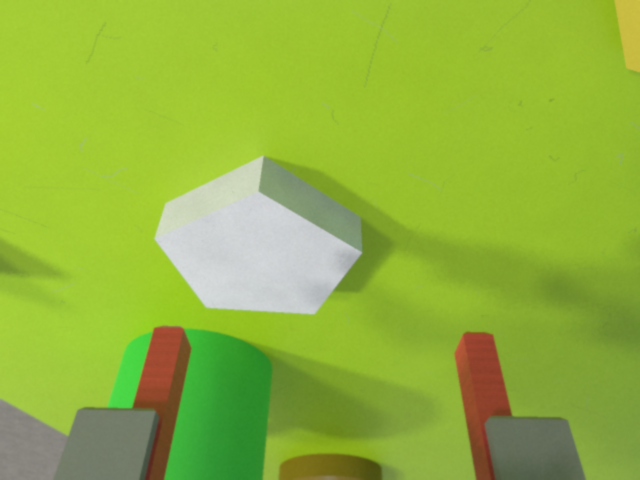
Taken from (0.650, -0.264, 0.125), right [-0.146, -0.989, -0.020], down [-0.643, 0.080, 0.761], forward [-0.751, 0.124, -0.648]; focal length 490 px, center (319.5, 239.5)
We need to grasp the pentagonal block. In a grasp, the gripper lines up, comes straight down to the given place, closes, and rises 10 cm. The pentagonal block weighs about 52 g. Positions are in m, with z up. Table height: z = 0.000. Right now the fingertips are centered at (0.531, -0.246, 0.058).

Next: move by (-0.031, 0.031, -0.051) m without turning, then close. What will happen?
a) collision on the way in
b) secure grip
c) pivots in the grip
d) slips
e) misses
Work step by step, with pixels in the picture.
Open fingertips: (165, 264) and (351, 267)
Their height above the table: 0.007 m
Way in: clear.
The fingers overlap it by 0.010 m from their tips.
Width at the pads: 0.058 m
Once gripped, the pads press on it about 20° from head-on.
Weight: about 52 g
Center of mass: (262, 248), 0.013 m horizontally from the middle of where it's gripped
The pads can hold that.
Answer: b

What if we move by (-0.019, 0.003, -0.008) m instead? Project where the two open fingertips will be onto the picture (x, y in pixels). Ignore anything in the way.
(207, 342) and (441, 346)

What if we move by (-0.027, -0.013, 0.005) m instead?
(255, 389) and (497, 394)

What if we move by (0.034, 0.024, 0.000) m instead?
(39, 266) and (359, 272)

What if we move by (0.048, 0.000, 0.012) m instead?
(87, 262) and (484, 270)

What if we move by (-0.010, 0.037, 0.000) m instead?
(82, 357) and (328, 362)

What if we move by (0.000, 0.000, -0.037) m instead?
(210, 233) and (439, 237)
